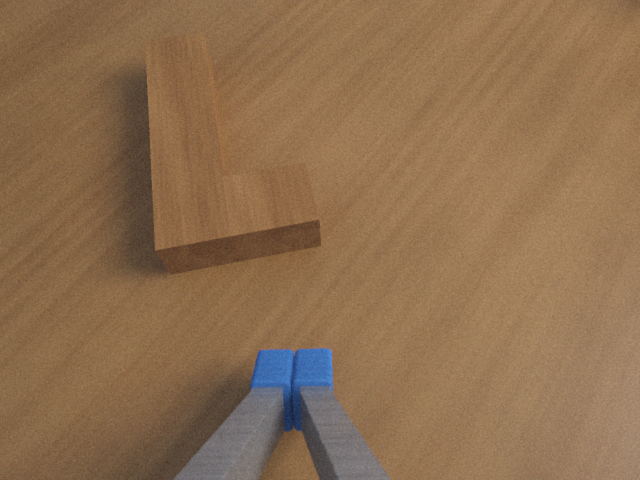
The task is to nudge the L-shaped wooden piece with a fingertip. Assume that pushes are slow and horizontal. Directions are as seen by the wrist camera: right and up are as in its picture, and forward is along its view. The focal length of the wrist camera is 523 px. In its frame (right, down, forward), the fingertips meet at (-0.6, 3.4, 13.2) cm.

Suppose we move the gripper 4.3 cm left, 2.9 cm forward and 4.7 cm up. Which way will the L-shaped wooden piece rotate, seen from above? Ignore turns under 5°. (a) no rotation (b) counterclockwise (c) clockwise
c

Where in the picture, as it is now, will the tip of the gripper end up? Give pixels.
(161, 194)
